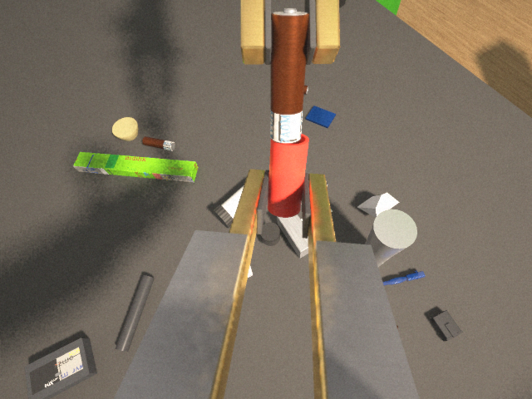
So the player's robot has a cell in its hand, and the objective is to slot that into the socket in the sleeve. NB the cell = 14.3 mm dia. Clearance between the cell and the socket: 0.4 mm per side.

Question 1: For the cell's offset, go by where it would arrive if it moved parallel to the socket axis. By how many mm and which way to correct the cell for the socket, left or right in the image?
2 mm right

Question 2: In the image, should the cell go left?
No

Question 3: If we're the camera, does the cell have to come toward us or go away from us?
away from us

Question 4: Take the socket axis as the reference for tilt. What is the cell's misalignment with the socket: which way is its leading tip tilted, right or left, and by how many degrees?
Right, 2 degrees

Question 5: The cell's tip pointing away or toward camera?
away

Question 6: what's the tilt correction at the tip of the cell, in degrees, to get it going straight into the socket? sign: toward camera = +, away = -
+3°
